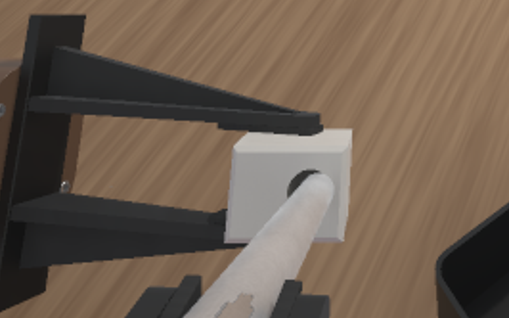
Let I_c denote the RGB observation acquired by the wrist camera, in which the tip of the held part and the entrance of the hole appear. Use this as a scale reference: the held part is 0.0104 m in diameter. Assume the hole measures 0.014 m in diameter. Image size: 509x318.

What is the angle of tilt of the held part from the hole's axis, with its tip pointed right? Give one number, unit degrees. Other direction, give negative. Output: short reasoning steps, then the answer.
Tip at (317, 191)
50 mm back along its center line: (300, 216)
If it were straight, that would be at (297, 243)
The difference has a component of 1.6 px right
At about 4.11 px/mm, that's 1.6 / 4.11 = 0.4 mm
Its back end leans asin(0.4 / 50) = 0° that way
Answer: 0

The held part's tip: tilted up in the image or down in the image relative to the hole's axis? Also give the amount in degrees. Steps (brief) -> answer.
Tip at (317, 191)
50 mm back along its center line: (300, 216)
If it were straight, that would be at (297, 243)
The difference has a component of 26.2 px up in the image
At about 4.53 px/mm, that's 26.2 / 4.53 = 5.8 mm
Its back end leans asin(5.8 / 50) = 7° that way, so its tip points down in the image
Answer: 7° down

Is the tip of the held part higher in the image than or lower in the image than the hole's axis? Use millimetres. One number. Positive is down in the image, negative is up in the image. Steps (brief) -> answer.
Tip at (317, 191), hole at (309, 193)
Gap along the axis ≈ 0.8 mm
Pushed straight in, it lands at (317, 190)
Its miss has a component of 2.7 px up in the image
Scale that way ≈ 3.52 px/mm
Offset = 2.7 / 3.52 = 0.8 mm
Answer: -0.8
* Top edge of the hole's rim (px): (310, 169)
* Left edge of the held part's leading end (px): (300, 191)
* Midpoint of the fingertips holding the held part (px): (242, 310)
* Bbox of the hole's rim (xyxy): [286, 169, 331, 218]
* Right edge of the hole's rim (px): (331, 193)
